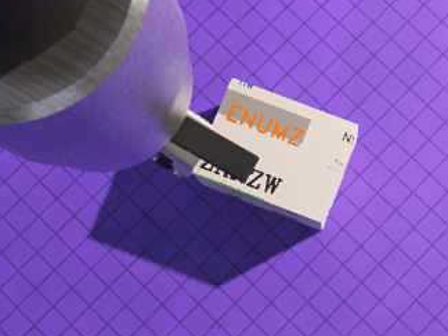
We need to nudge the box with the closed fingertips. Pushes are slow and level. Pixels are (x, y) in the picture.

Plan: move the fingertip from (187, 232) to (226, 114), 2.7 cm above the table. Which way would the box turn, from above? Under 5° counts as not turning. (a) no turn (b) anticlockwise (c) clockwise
c
